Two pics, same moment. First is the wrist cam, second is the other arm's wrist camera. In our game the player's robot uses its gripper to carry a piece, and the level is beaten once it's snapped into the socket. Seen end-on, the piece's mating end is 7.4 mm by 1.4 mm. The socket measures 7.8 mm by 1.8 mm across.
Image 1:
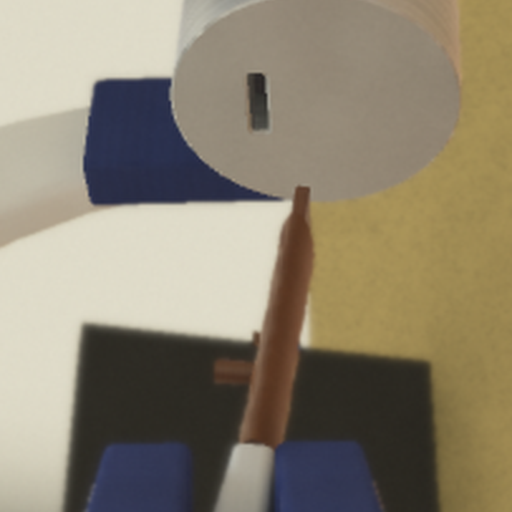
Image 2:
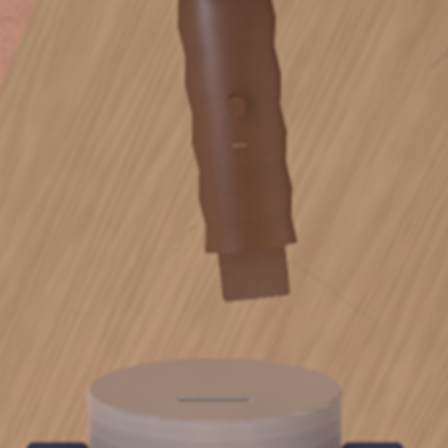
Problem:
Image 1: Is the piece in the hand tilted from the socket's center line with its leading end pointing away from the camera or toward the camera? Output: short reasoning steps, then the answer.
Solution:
If it were straight, the piece would be seen about 48° from end-on
It's seen about 42° from end-on
Its back end leans 48 - 42 = 6° toward the camera, so its leading end points away from the camera
Answer: Away
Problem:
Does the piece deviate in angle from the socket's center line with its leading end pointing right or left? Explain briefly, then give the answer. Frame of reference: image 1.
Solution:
Leading end at [303, 214]
30 mm back along its center line: [259, 453]
If it were straight, that would be at [289, 479]
The difference has a component of 32.0 px left
At about 12.02 px/mm, that's 32.0 / 12.02 = 2.7 mm
Its back end leans asin(2.7 / 30) = 5° that way, so its leading end points right
Answer: Right
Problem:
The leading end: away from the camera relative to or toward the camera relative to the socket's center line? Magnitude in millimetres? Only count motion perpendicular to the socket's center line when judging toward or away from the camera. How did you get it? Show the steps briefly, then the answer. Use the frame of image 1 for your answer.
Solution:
Image 1: leading end at [303, 214], socket at [258, 105]
Image 2: leading end at [256, 297], socket at [213, 398]
Let g be the gap along the axis, d the offset away from image 1's camera, and s the offset to the right in image 1
s ≈ 5.2 mm
In image 1 it looks 10.1 mm out along the axis: 0.7 g + 0.72 d - 0.02 s = 10.1
In image 2 it looks 11.1 mm out along the axis: 0.97 g - 0.02 d + 0.26 s = 11.1
Solving: g = 10.1 mm, d = 4.3 mm
Answer: 4.3 mm away
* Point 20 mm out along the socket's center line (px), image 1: [245, 259]
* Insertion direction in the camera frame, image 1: [0.08, -0.77, 0.63]
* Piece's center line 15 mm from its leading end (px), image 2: [241, 161]
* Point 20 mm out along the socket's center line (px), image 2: [213, 212]
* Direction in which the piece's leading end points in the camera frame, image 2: [0.12, 0.96, 0.26]
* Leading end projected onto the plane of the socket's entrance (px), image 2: [256, 387]
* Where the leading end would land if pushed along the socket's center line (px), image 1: [307, 138]
